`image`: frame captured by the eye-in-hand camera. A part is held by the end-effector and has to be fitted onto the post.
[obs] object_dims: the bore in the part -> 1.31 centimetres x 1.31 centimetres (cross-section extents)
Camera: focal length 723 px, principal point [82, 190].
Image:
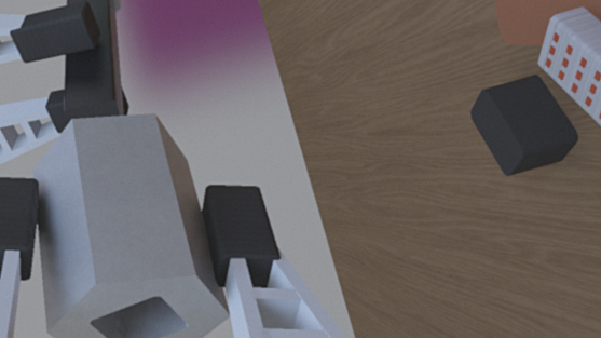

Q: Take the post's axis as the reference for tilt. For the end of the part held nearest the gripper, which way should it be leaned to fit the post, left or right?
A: left
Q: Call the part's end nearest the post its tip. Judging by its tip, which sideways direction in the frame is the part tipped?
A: Left
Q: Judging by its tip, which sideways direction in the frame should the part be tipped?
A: Right
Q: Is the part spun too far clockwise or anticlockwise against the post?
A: anticlockwise
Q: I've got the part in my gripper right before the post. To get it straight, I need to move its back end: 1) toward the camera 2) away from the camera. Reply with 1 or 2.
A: 1
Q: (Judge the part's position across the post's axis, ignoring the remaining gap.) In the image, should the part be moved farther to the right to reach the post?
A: No
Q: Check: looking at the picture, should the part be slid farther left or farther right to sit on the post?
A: Farther left
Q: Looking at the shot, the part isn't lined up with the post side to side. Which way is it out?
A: Right
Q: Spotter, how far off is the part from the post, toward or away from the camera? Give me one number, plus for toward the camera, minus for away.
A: +10 mm
